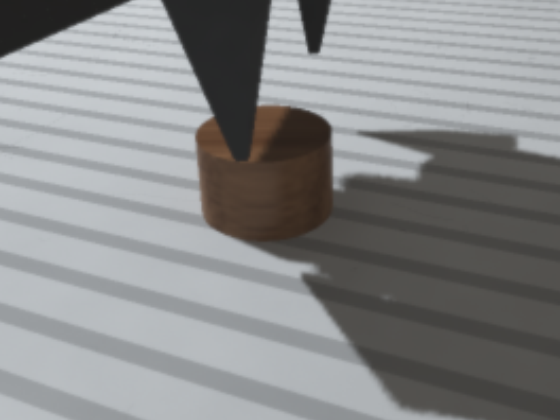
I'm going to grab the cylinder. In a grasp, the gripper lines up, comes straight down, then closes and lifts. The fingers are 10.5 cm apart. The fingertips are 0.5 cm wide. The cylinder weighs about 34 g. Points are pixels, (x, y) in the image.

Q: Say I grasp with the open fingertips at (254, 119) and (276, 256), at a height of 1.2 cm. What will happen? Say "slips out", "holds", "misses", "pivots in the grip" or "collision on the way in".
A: holds
